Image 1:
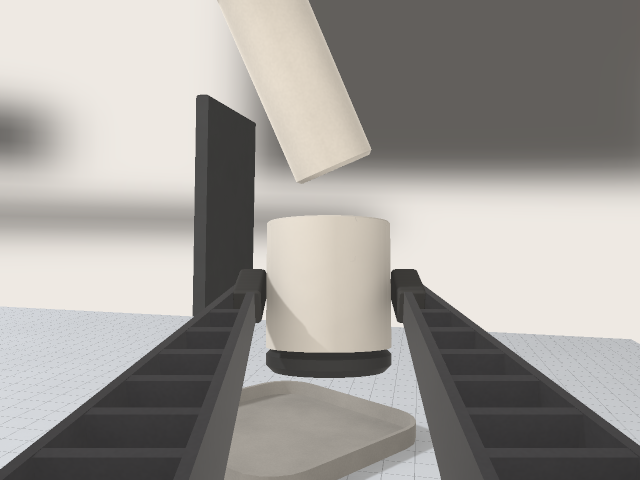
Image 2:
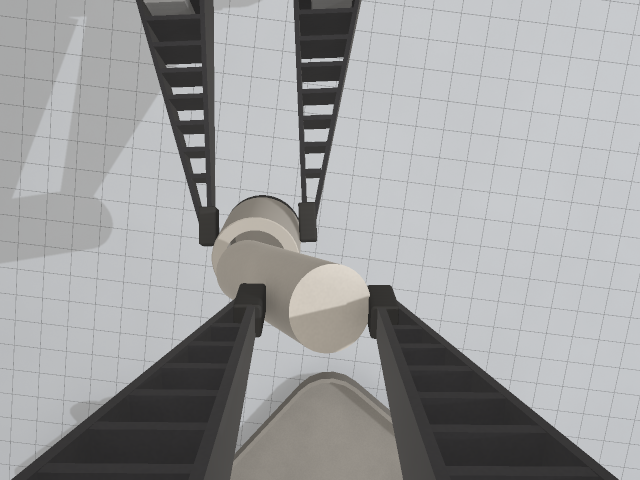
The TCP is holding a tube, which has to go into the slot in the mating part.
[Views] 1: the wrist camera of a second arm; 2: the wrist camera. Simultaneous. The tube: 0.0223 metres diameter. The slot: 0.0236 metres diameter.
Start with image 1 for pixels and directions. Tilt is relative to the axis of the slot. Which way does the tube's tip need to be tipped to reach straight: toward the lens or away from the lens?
Toward the lens, by 11°.
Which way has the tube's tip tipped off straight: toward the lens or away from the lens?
Away from the lens, by 11°.
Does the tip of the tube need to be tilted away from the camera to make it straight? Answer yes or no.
no
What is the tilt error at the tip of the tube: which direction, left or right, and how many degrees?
Right, 23°
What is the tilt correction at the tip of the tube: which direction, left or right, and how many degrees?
Left, 23°
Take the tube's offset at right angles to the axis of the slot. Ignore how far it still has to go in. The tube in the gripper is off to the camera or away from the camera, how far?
To the camera, 1.0 mm.
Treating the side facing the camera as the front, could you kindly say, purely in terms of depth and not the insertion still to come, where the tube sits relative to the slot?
In front of it
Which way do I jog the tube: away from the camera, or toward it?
away
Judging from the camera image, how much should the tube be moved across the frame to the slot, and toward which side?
1.9 mm toward the left
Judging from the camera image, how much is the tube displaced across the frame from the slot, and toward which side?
1.9 mm toward the right
